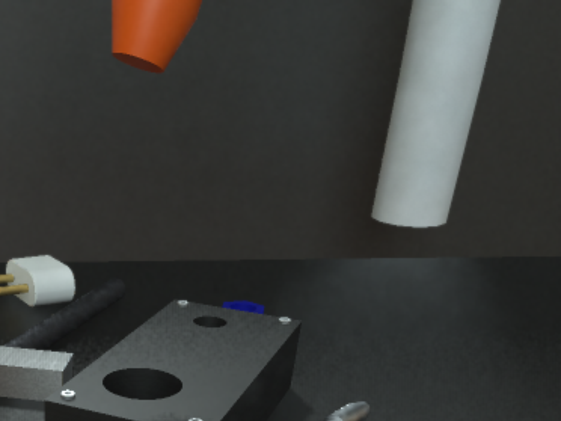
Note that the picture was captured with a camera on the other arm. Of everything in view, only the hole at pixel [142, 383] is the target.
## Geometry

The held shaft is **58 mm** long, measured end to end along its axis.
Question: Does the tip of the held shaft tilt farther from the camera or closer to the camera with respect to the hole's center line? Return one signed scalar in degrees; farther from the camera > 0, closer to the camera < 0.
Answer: -14
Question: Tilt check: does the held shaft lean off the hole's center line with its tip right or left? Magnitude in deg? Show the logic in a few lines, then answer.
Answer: Tip at (137, 62)
10 mm back along its center line: (148, 26)
If it were straight, that would be at (139, 23)
The difference has a component of 8.7 px right
At about 3.39 px/mm, that's 8.7 / 3.39 = 2.6 mm
Its rear end leans asin(2.6 / 10) = 15° that way, so its tip points left
=> Left, 15 deg
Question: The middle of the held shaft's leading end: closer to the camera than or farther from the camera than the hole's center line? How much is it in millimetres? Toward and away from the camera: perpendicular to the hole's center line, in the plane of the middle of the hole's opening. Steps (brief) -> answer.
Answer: Tip at (137, 62), hole at (142, 383)
Gap along the axis ≈ 87.7 mm
Pushed straight in, it lands at (123, 344)
Its miss has a component of 38.2 px farther from the camera
Scale that way ≈ 1.09 px/mm
Offset = 38.2 / 1.09 = 35.0 mm
=> Farther, 35.0 mm
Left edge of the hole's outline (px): (102, 381)
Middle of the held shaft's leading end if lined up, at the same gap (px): (162, 73)
